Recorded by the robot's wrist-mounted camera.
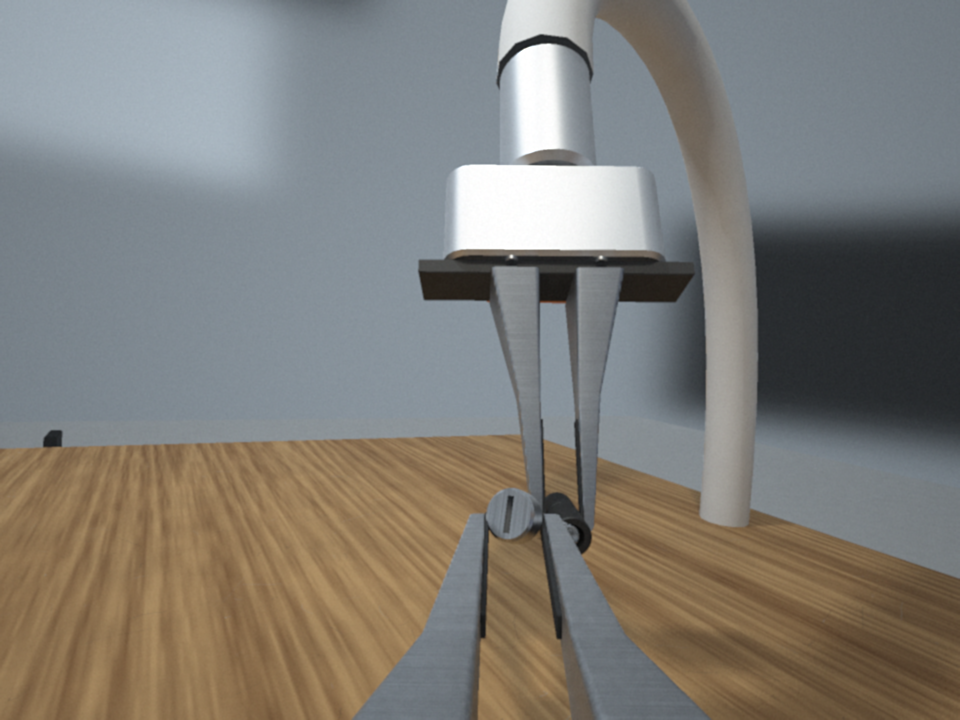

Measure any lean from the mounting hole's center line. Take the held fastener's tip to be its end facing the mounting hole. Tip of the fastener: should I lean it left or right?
Left.
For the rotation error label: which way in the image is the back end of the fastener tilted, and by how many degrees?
Left, 26°
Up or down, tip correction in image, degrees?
Up 19°
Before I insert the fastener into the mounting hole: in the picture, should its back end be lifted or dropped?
Dropped
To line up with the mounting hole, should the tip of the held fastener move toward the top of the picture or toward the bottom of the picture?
Down
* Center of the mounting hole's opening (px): (572, 537)
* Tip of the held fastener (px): (568, 535)
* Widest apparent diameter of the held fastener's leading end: 23 px
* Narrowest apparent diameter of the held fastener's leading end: 21 px
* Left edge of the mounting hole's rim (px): (559, 537)
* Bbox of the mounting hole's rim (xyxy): [559, 524, 584, 549]
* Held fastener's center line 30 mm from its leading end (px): (522, 519)
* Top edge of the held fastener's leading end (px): (569, 524)
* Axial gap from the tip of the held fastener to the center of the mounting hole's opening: 18 mm
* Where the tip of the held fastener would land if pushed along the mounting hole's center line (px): (560, 520)
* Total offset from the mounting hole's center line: 6 mm
